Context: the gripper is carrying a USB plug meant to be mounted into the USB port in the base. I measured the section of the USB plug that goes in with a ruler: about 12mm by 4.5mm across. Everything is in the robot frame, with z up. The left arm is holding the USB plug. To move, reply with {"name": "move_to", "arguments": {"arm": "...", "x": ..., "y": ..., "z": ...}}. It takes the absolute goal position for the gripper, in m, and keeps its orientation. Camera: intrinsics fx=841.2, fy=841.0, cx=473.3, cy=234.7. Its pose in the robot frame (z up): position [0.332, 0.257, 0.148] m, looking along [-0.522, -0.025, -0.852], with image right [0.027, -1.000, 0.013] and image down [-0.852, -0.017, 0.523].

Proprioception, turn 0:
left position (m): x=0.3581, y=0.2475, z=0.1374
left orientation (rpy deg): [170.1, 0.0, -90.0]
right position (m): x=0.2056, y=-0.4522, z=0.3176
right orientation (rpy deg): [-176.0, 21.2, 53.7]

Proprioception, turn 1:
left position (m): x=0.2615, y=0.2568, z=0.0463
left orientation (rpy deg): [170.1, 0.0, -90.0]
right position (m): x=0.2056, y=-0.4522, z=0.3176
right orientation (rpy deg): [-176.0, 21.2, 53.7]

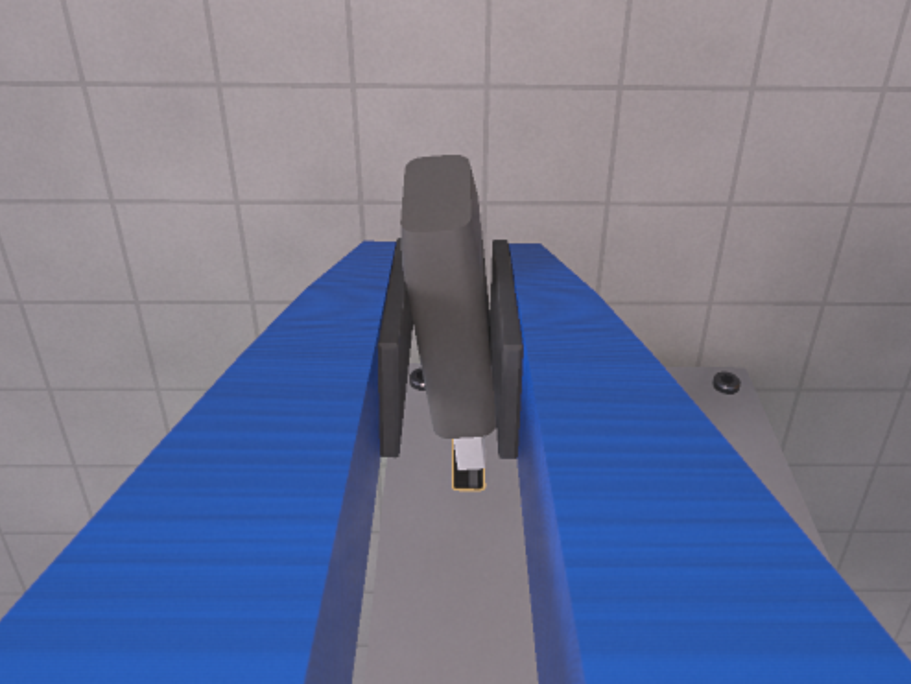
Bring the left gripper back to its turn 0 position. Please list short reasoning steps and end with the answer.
Now at x=0.2615, y=0.2568, z=0.0463
Move by x=0.0966, y=-0.0093, z=0.0911
x: 0.2615 + 0.0966 = 0.3581
y: 0.2568 - 0.0093 = 0.2475
z: 0.0463 + 0.0911 = 0.1374
Final answer: {"name": "move_to", "arguments": {"arm": "left", "x": 0.3581, "y": 0.2475, "z": 0.1374}}
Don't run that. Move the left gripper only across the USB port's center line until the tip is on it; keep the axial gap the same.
{"name": "move_to", "arguments": {"arm": "left", "x": 0.2615, "y": 0.2571, "z": 0.0425}}
